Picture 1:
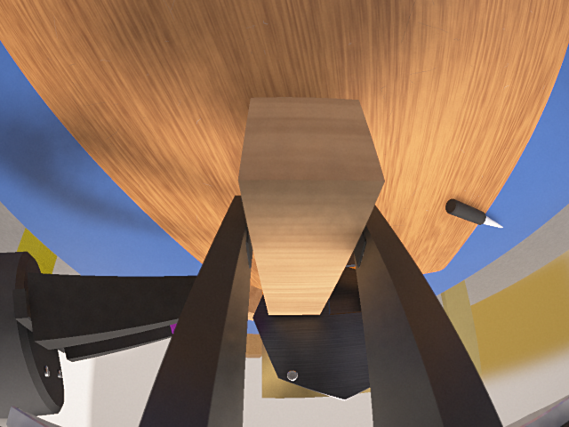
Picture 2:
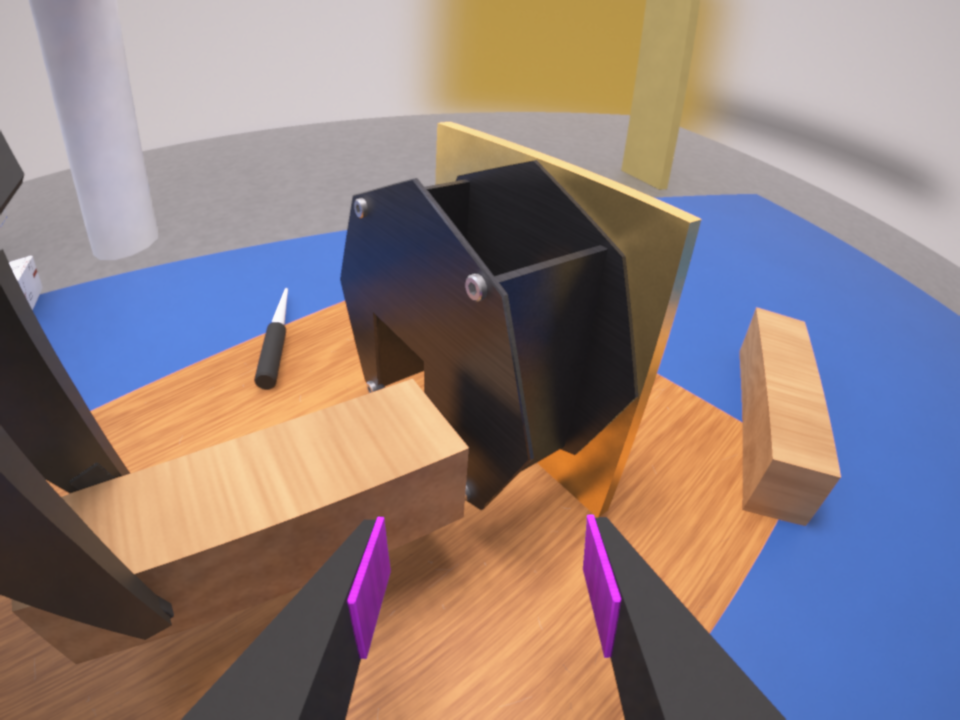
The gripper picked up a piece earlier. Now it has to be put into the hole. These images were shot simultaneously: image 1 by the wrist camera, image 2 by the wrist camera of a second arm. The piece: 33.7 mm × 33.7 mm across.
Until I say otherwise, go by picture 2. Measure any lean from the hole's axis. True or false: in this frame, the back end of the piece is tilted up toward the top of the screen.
True
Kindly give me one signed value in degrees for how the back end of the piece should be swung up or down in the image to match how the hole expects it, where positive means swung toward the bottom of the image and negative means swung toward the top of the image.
+3°
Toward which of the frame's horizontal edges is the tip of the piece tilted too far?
Toward the bottom edge
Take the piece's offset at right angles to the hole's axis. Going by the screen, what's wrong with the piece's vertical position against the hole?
It's low
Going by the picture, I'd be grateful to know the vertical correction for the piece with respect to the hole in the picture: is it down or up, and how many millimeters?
Up, 29.1 mm
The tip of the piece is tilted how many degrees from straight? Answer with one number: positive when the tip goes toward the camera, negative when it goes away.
+3°
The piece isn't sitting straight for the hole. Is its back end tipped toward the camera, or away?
Away
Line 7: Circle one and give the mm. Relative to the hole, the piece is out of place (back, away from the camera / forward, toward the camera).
Forward, toward the camera, 30.0 mm
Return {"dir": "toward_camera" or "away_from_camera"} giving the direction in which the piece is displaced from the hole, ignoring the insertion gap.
{"dir": "toward_camera"}
